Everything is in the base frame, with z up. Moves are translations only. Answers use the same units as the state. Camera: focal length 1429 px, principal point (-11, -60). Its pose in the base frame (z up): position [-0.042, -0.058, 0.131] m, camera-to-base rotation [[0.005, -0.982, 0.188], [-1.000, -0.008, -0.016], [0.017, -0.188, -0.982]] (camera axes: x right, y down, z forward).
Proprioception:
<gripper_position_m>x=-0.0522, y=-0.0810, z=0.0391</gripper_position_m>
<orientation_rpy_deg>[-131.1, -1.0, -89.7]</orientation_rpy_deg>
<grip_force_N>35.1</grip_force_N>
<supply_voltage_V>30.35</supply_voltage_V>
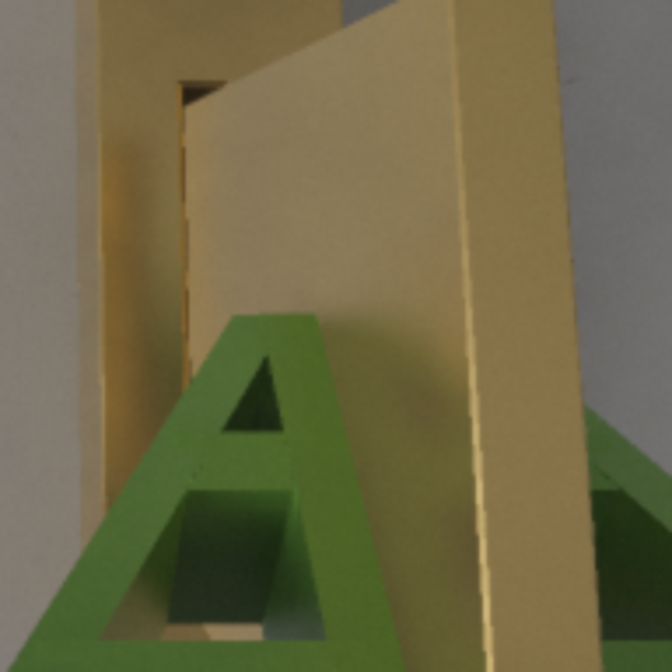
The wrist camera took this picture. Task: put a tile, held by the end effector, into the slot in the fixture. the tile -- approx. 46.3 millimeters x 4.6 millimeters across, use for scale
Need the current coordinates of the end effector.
x=-0.0522, y=-0.0810, z=0.0391
